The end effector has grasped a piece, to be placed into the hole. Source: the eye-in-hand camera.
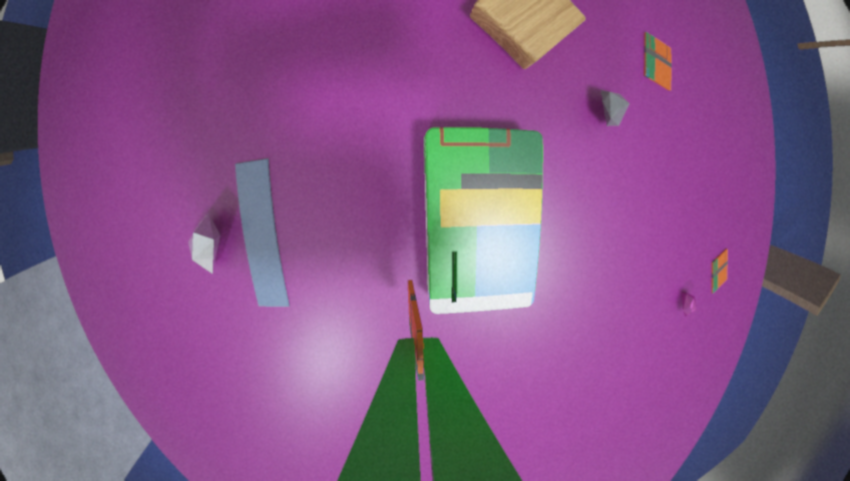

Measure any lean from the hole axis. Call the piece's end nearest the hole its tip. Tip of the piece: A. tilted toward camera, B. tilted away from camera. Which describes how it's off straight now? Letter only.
A
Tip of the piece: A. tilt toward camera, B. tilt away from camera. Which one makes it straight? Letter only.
B
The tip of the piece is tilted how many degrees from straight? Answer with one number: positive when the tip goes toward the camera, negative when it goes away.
+7.0°
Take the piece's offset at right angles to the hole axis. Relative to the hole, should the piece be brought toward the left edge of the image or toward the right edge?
It should be brought toward the right edge.
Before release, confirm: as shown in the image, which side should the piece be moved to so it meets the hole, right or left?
Right
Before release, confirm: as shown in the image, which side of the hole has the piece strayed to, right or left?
Left
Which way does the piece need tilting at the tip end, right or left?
Right
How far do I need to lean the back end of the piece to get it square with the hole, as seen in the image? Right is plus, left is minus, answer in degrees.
-4.0°
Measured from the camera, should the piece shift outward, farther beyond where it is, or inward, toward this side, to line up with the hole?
Inward
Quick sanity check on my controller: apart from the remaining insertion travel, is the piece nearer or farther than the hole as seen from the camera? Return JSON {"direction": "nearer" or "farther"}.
{"direction": "farther"}
